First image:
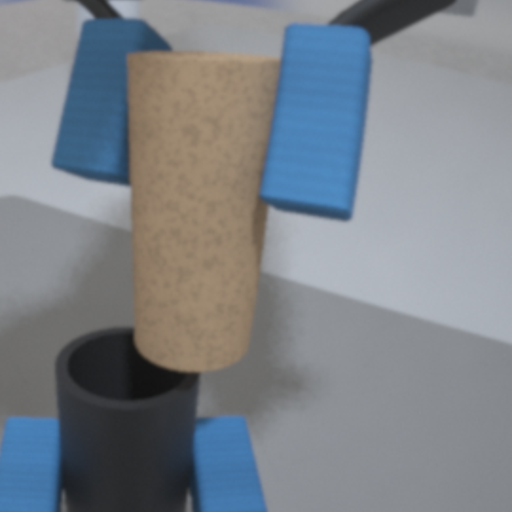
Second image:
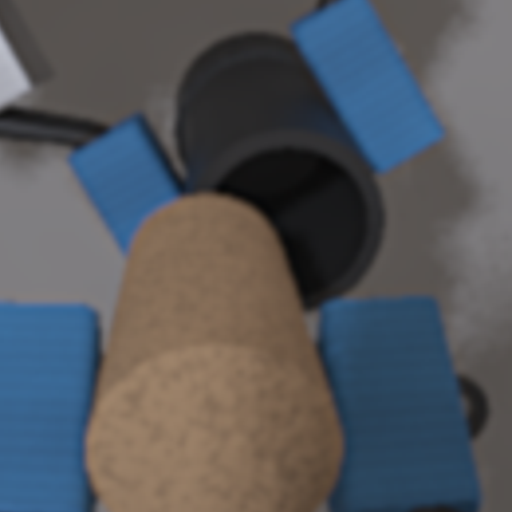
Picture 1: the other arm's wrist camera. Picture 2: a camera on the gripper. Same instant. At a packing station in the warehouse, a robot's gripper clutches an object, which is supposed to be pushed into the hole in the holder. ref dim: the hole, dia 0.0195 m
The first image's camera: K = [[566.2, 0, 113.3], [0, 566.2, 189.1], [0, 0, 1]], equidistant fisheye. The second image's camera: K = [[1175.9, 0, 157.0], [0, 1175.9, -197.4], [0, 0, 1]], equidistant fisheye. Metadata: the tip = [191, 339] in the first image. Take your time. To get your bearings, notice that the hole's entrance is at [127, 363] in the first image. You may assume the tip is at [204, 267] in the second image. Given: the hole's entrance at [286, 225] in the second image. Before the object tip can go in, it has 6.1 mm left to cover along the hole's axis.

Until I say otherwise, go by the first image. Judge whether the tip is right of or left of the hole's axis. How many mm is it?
9.9 mm right
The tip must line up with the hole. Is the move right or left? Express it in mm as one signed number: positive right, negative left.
-9.9
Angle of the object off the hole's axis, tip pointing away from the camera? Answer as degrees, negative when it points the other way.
0
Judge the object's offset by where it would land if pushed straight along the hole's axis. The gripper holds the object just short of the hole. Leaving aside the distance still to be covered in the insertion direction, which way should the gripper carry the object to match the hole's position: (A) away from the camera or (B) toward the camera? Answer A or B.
A
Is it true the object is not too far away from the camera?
Yes
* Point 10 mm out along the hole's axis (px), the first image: [128, 310]
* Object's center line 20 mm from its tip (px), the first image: [199, 216]
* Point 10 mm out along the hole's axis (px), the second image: [294, 255]
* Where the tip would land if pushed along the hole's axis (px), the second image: [203, 249]
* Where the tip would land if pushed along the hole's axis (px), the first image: [189, 371]
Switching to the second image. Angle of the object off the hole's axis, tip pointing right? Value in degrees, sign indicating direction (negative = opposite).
0
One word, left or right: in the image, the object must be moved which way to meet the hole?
right
